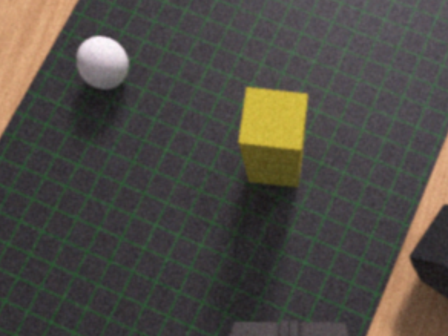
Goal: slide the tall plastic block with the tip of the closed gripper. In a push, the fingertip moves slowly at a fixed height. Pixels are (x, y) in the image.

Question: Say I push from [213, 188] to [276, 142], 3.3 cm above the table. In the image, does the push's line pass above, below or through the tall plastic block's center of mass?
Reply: Through it

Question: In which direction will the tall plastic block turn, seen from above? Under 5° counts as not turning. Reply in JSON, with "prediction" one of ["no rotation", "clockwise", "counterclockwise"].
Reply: {"prediction": "no rotation"}
